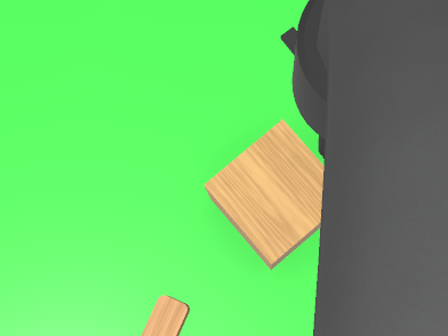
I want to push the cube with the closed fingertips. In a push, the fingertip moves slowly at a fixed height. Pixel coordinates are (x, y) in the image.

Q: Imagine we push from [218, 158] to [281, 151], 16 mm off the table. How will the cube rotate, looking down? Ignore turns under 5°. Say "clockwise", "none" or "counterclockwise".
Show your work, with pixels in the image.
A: In the image, it goes mostly right.
The center of mass is at [276, 197].
The push's line passes above the center of mass.
Pushing right, above the center of mass, turns it clockwise.
Answer: clockwise
